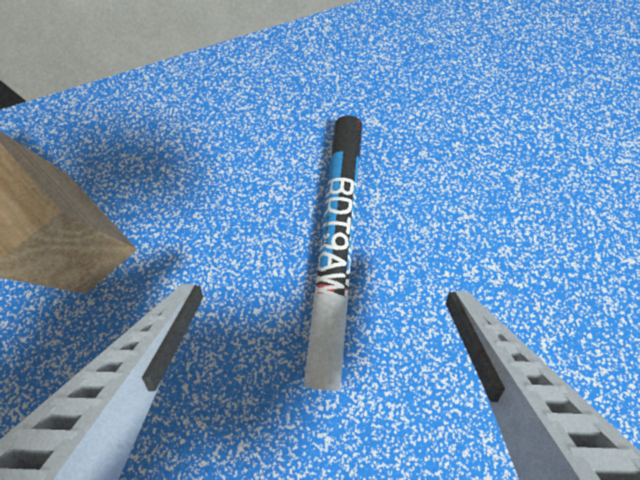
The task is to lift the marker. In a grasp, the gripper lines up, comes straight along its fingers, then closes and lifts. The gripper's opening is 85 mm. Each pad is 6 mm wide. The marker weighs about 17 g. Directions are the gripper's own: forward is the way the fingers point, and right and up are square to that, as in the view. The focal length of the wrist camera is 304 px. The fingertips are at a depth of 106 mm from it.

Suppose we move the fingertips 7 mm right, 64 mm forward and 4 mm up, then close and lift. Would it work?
Yes.

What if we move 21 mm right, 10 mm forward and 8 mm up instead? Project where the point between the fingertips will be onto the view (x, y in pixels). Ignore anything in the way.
(383, 259)

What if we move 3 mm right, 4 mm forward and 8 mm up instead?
(332, 270)
